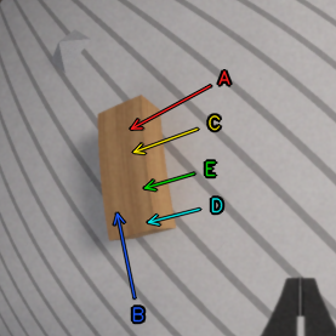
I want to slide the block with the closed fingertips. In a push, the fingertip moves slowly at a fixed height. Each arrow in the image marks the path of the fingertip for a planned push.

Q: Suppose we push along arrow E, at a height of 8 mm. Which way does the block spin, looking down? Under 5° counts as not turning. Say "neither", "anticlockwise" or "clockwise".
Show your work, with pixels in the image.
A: The push goes from (194, 173) to (145, 188).
In the image, it goes mostly left.
The center of mass is at (133, 169). Projected to the push's height, it's at (139, 171).
The push's line passes below the center of mass.
Pushing left, below the center of mass, turns it clockwise.
Answer: clockwise
